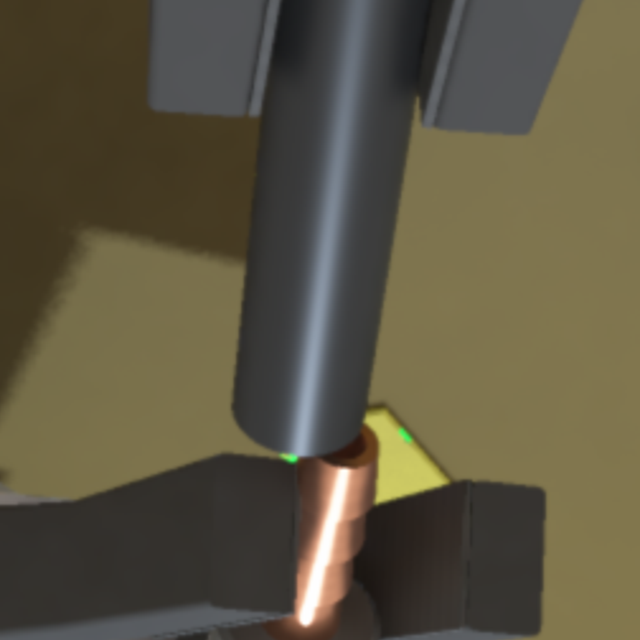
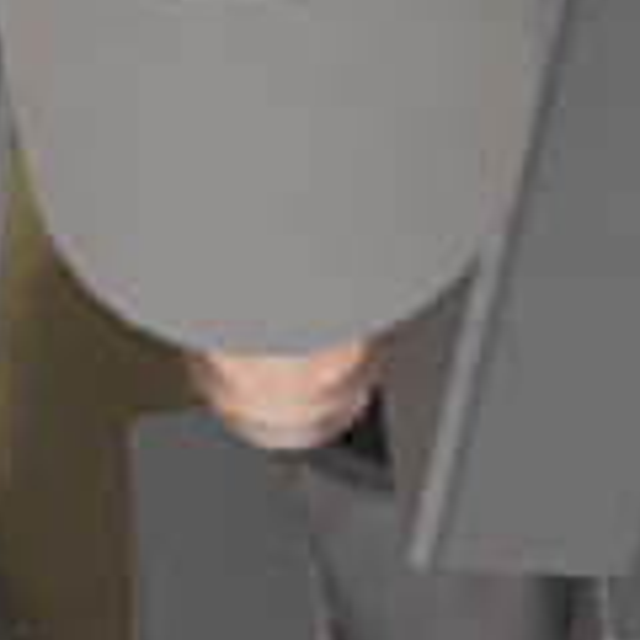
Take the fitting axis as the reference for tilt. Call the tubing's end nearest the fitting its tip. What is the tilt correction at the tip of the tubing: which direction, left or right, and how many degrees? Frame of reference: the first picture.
Left, 4°

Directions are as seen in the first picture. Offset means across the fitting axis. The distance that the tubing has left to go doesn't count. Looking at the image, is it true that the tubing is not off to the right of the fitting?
Yes

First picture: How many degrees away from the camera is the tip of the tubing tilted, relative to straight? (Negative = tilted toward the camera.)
-4°
